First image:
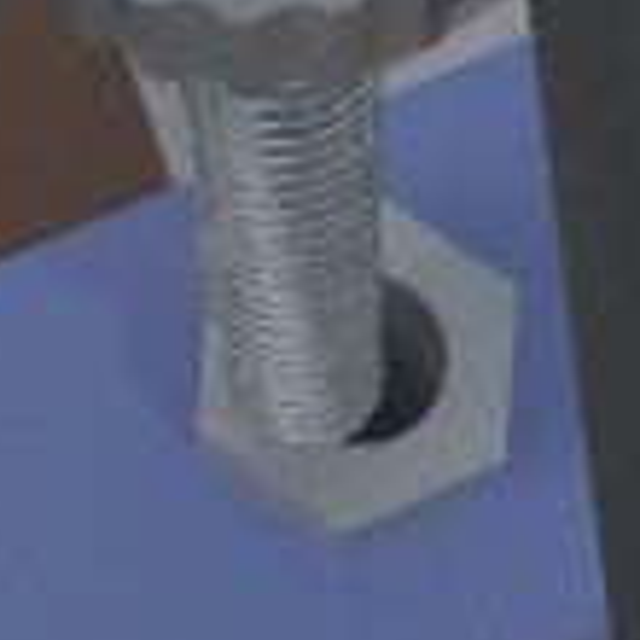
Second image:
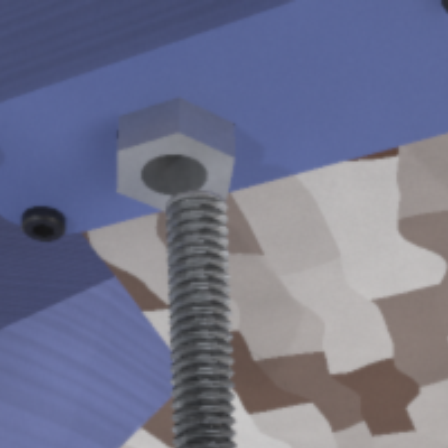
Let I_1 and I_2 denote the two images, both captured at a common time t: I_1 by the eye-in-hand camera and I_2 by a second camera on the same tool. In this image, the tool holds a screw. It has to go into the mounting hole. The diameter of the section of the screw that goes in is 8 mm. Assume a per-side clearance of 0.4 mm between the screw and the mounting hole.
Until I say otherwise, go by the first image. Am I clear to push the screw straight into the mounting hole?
Not yet. Swing the screw's tail end 3 degrees right and 8 degrees toward the camera, pivoting on its tip. Move the screw 3 mm right and 3 mm away from the camera. Then guide it straight in.
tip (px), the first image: [300, 374]
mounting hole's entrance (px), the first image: [358, 357]
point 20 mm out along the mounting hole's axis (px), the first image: [370, 233]
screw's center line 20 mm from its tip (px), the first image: [287, 184]
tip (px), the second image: [196, 203]
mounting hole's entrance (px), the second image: [174, 175]
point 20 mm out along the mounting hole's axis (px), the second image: [172, 314]
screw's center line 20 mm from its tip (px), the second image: [201, 356]
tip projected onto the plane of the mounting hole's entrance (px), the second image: [196, 163]
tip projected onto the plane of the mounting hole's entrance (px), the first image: [298, 406]
